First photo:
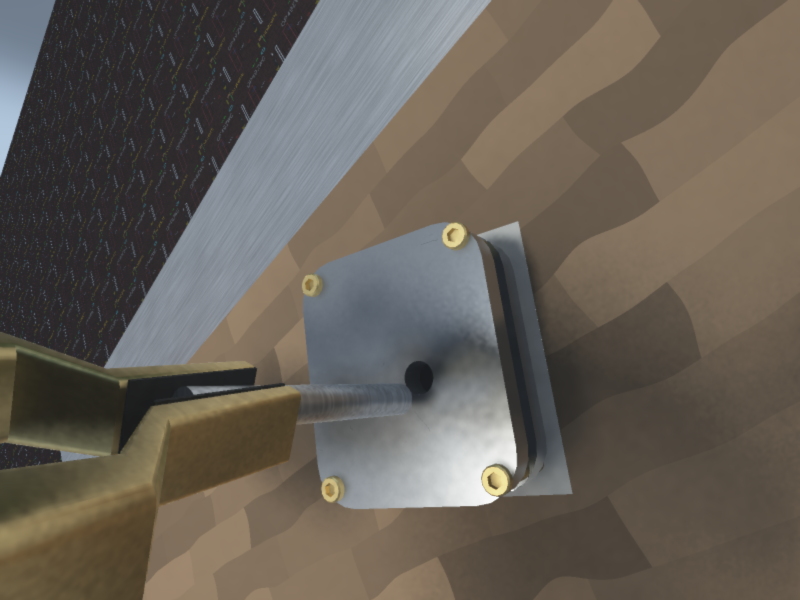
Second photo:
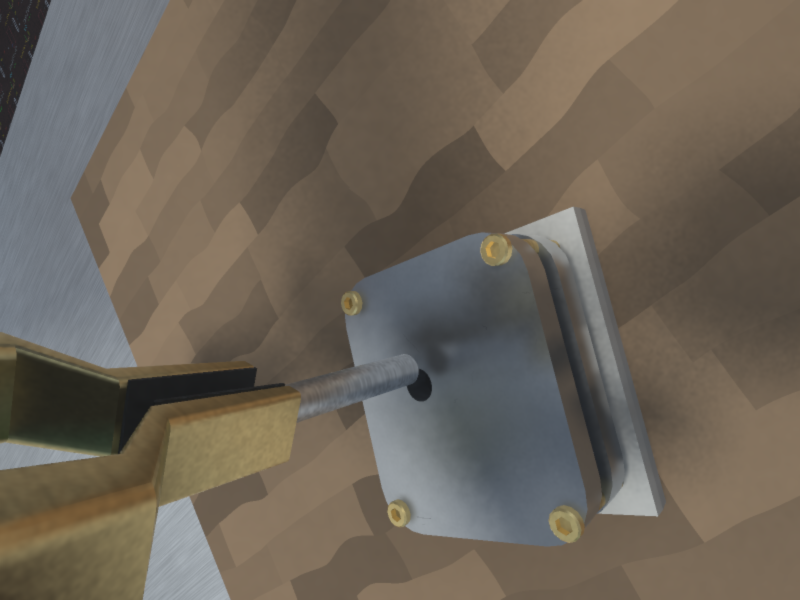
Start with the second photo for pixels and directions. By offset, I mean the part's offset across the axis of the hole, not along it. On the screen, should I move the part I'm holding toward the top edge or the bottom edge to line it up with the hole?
bottom
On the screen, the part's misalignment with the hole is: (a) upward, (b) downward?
(a) upward
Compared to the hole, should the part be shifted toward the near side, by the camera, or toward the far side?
Toward the far side, 2.9 mm.
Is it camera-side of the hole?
Yes.
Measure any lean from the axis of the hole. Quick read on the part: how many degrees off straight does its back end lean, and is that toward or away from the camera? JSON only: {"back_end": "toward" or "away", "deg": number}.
{"back_end": "toward", "deg": 3}
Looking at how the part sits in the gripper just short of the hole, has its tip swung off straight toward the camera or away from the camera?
Its tip has swung 3° away from the camera.
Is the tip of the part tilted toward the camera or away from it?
away
